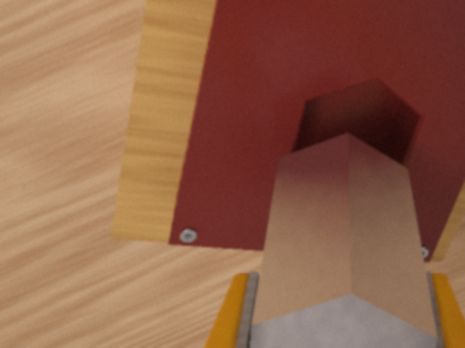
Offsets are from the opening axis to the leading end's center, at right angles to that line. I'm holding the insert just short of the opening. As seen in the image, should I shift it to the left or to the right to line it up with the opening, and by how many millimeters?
To the right, 9.0 mm
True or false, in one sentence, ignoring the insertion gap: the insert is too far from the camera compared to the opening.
True, it is too far from the camera.
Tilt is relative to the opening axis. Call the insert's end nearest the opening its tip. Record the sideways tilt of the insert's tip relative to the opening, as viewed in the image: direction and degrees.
Right, 9°
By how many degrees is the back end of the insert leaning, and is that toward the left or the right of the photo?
9°, toward the left.
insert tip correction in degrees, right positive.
-9
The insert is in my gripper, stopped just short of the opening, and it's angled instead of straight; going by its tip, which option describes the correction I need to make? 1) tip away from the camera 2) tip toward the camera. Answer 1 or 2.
2
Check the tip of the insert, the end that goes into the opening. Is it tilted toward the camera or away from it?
Away from it
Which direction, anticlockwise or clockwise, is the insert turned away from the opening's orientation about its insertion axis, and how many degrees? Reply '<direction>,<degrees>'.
anticlockwise,9
